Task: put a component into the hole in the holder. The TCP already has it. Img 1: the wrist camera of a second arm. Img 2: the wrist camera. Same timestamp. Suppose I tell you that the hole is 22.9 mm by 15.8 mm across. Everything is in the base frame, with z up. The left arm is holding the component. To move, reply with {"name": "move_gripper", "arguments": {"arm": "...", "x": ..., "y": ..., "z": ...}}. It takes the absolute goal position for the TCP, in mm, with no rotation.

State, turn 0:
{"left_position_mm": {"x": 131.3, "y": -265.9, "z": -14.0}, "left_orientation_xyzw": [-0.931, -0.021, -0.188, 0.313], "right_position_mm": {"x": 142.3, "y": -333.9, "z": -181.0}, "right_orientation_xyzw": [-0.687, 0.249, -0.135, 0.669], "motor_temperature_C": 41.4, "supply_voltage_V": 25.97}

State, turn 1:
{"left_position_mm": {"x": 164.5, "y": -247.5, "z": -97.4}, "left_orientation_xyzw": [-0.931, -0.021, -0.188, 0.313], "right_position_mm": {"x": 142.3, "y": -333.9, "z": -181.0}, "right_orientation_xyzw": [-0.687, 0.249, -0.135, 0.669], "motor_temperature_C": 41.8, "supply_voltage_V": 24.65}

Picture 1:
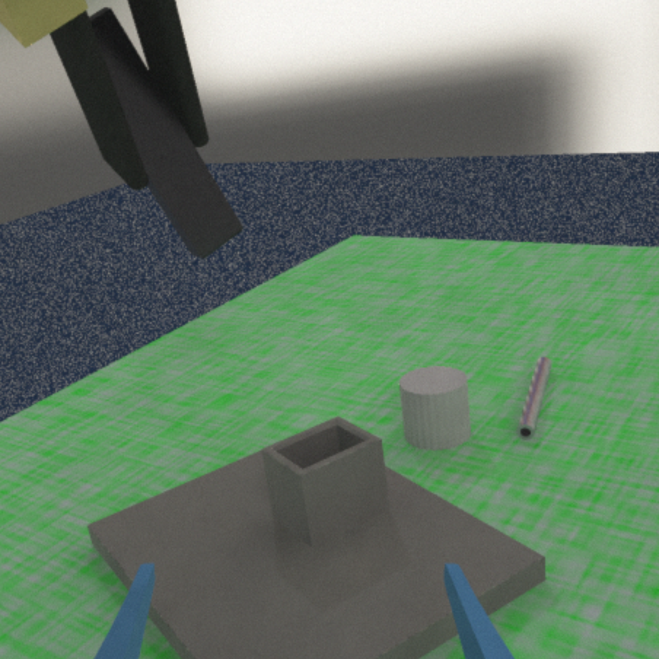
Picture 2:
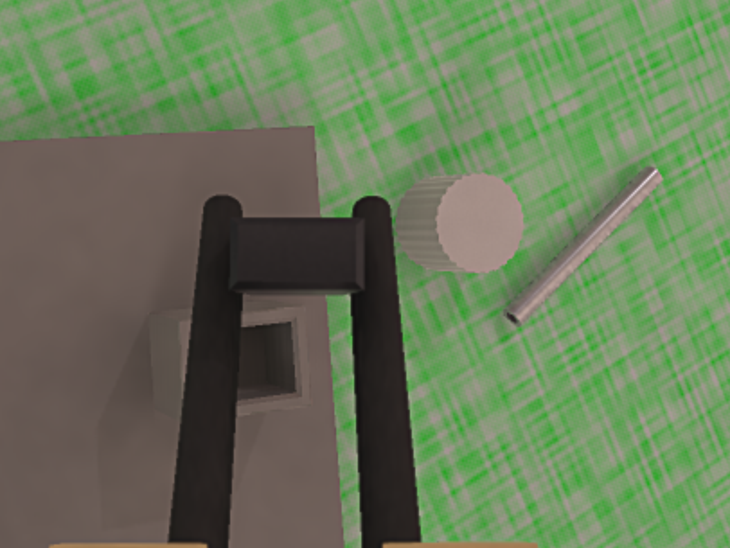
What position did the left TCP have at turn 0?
{"x": 131.3, "y": -265.9, "z": -14.0}
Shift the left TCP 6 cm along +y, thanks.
{"name": "move_gripper", "arguments": {"arm": "left", "x": 164.5, "y": -187.5, "z": -97.4}}
